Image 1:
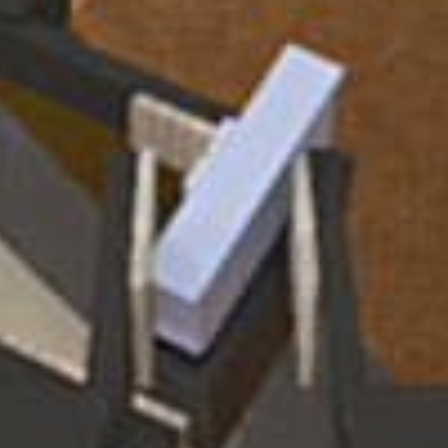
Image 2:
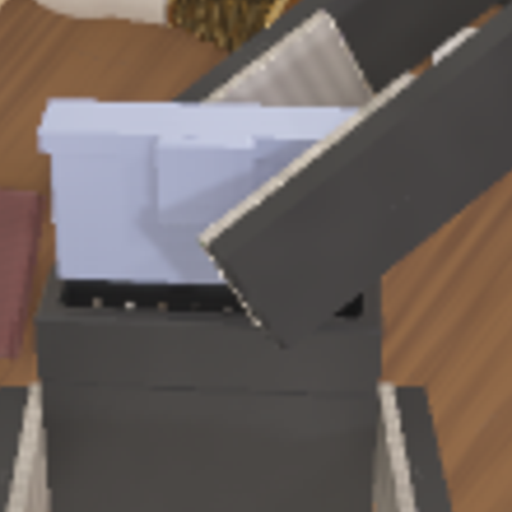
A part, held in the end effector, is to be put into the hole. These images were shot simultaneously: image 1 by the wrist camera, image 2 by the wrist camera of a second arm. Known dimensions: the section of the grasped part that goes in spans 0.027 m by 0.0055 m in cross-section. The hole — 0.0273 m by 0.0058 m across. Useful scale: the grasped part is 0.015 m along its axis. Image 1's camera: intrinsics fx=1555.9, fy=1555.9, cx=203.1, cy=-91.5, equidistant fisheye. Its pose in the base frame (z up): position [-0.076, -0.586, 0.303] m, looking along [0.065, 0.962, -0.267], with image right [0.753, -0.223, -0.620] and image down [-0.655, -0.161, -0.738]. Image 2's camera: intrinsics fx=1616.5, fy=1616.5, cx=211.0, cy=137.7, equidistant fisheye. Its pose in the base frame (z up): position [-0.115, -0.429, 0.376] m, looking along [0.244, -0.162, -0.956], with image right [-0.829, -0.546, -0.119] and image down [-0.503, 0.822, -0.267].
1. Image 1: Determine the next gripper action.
It's lined up and straight, so slide it straight in.
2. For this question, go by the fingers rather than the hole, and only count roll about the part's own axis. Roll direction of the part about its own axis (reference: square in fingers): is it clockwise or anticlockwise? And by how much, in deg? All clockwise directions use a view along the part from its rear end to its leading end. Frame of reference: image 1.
30° clockwise
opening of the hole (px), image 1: [244, 250]
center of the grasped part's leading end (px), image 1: [244, 238]
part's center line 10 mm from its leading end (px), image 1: [244, 192]
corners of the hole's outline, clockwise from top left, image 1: [283, 138], [331, 161], [201, 369], [151, 343]
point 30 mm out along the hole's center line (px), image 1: [243, 99]
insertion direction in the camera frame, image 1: [0.02, 0.62, 0.78]
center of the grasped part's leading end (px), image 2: [210, 269]
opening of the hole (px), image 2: [211, 294]
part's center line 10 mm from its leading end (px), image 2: [209, 171]
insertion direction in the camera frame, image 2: [0.01, 0.89, 0.47]
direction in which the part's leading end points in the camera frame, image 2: [0.01, 0.89, 0.46]
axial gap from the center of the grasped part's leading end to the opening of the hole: 2.7 mm
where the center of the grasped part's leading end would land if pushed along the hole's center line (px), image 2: [211, 294]
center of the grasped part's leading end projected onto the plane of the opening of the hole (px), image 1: [244, 250]
